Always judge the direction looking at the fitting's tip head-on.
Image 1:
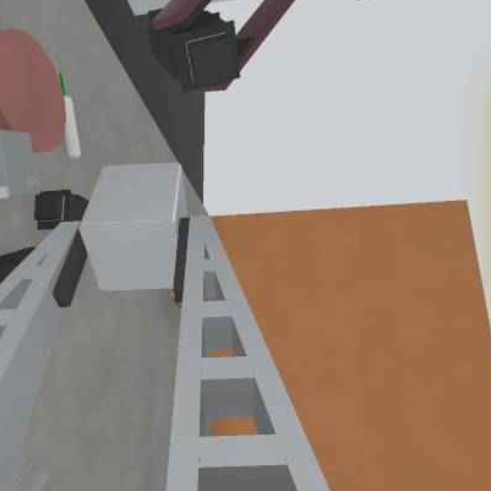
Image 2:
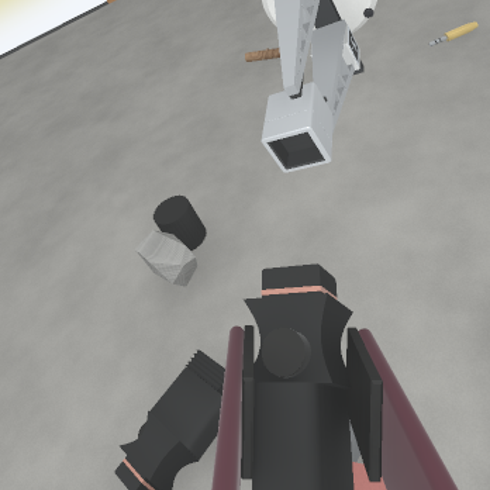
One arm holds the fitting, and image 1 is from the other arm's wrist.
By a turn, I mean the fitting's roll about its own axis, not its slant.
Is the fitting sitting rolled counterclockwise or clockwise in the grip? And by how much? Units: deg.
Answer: 23.4° clockwise
